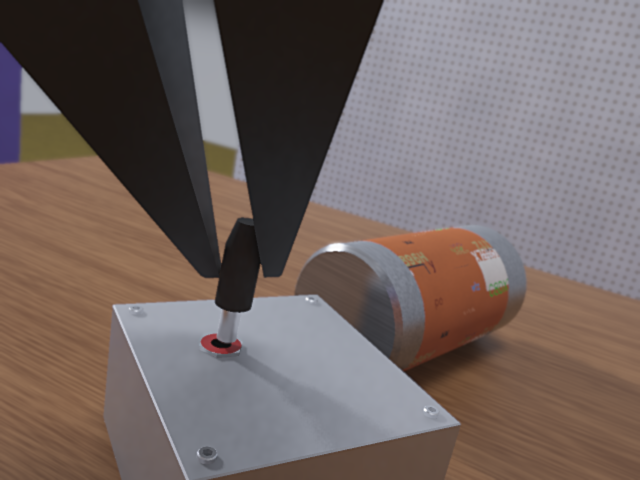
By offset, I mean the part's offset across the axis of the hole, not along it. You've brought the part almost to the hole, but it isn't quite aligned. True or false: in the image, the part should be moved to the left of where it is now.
True
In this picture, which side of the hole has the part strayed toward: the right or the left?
It has strayed toward the right.
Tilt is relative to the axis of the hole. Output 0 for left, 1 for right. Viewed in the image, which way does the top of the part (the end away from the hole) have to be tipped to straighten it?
0
